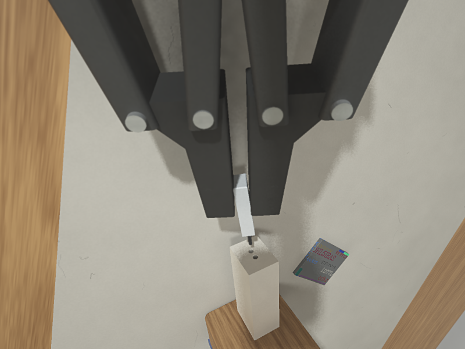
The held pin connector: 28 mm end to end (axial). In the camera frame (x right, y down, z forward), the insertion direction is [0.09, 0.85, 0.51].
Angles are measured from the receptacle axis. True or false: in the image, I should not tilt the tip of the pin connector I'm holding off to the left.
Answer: False
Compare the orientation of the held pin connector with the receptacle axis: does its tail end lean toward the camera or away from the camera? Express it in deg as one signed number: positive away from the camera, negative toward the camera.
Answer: -3
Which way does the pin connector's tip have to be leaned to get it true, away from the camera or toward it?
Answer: Toward
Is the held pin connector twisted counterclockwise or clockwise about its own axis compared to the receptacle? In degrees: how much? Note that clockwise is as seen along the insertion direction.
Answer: clockwise, 26 degrees
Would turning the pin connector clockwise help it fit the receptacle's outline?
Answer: No.
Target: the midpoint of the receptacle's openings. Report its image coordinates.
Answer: (253, 253)
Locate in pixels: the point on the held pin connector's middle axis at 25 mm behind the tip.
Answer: (240, 187)
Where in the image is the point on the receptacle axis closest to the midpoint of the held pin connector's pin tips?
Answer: (252, 241)
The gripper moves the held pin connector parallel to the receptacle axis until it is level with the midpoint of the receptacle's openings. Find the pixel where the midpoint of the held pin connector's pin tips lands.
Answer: (251, 252)
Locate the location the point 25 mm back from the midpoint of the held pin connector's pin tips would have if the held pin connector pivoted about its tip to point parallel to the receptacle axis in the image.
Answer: (246, 184)
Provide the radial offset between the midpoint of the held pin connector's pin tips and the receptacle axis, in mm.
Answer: 1 mm
